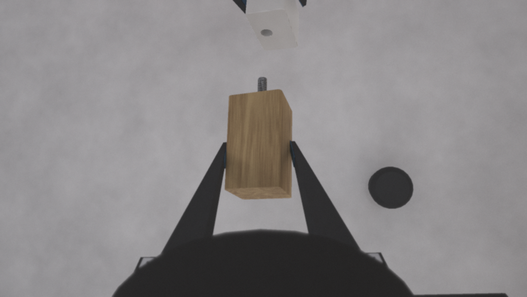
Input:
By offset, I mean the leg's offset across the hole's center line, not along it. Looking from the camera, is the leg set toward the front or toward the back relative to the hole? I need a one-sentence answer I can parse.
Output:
It is set toward the back.
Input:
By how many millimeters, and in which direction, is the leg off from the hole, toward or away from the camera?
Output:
10.6 mm away from the camera
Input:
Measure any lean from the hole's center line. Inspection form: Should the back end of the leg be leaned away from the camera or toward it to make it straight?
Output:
The back end should be leaned 4° away from the camera.
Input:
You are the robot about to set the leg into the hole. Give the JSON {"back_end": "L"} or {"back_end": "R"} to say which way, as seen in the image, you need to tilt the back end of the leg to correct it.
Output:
{"back_end": "L"}
